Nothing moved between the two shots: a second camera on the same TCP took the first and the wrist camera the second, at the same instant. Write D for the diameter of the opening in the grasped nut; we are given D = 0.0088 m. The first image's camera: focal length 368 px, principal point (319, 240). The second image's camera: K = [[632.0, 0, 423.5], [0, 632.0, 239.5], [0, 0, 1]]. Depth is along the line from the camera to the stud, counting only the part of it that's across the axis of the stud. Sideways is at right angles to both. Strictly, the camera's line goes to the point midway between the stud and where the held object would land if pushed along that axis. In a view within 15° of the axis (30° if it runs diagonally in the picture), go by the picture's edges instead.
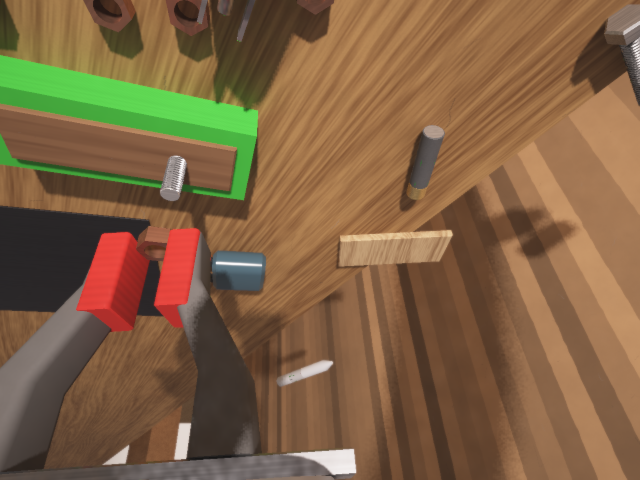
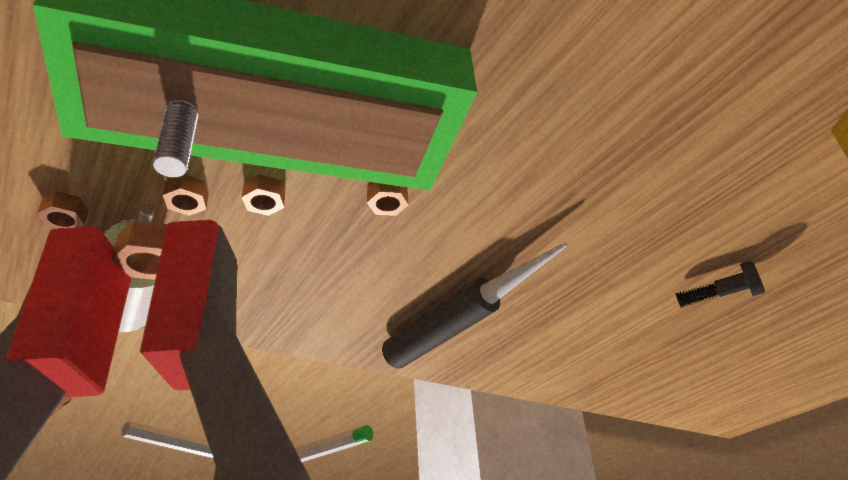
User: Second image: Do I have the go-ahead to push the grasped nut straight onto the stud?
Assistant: Yes. It's lined up and straight, so guide it straight on.
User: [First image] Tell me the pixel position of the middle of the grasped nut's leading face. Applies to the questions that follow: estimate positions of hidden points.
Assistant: (160, 236)
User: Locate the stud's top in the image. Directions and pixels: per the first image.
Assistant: (169, 195)
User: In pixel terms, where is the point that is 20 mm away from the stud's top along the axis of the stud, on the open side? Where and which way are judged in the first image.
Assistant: (160, 234)
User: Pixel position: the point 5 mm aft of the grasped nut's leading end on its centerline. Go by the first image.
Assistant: (157, 247)
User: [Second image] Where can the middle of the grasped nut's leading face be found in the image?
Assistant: (153, 238)
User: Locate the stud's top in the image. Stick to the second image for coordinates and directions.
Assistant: (169, 167)
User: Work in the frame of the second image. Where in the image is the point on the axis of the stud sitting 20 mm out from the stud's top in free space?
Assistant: (154, 234)
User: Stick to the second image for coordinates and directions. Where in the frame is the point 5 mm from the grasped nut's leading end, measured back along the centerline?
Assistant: (149, 256)
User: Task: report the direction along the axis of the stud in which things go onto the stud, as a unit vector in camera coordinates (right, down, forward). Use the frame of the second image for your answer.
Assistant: [-0.06, -0.82, 0.57]
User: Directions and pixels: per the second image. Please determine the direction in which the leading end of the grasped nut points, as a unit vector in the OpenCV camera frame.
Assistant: [-0.06, -0.82, 0.57]
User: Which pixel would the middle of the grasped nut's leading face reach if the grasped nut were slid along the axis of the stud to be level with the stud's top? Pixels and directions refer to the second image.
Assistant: (169, 167)
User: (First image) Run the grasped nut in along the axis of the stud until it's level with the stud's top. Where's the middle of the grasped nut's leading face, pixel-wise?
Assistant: (170, 195)
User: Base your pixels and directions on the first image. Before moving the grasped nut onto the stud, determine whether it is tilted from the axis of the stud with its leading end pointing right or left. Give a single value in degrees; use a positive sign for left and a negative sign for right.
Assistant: 0
